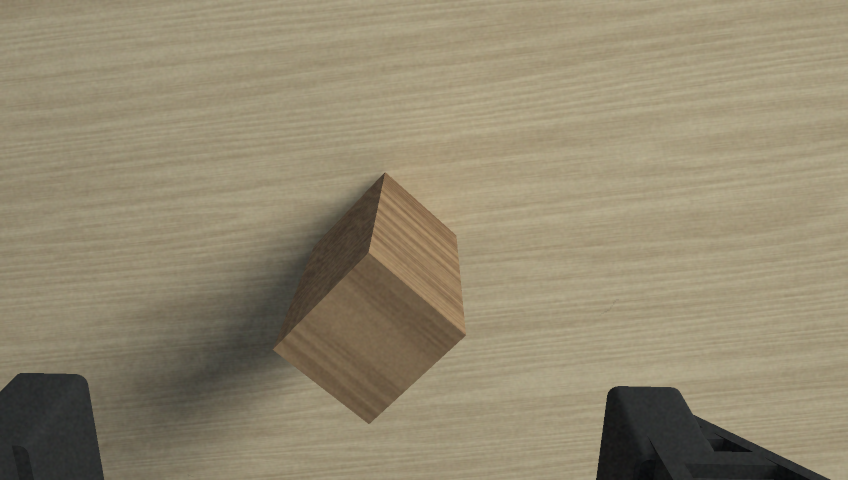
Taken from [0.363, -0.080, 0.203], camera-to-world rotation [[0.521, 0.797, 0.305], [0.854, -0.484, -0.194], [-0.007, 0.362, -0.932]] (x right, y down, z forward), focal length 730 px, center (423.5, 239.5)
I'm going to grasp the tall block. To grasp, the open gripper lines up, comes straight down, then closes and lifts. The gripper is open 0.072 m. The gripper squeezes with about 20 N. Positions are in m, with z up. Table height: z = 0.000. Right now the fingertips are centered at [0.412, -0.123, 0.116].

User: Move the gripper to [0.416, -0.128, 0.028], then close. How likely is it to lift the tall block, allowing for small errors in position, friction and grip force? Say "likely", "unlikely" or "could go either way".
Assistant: could go either way

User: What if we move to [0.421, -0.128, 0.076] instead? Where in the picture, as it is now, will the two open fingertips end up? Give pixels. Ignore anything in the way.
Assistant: [192, 355] and [553, 363]

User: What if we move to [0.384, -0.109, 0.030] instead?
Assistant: [220, 100] and [522, 107]
